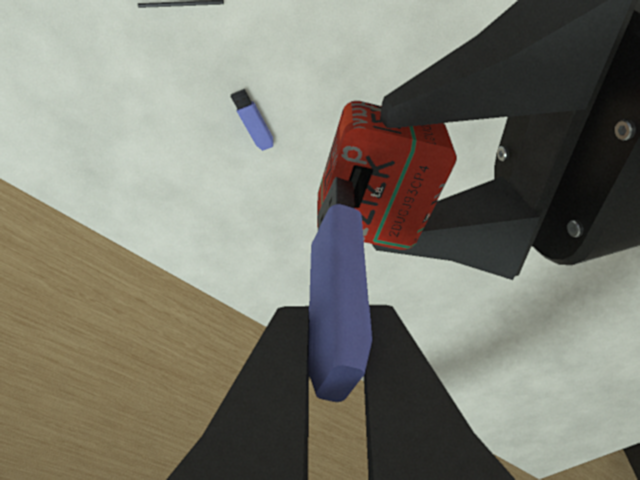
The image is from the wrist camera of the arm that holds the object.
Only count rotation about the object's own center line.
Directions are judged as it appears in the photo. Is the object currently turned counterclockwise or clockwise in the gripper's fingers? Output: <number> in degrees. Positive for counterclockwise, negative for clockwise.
-23
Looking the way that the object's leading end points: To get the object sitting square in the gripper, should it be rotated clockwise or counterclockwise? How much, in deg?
counterclockwise, 23°
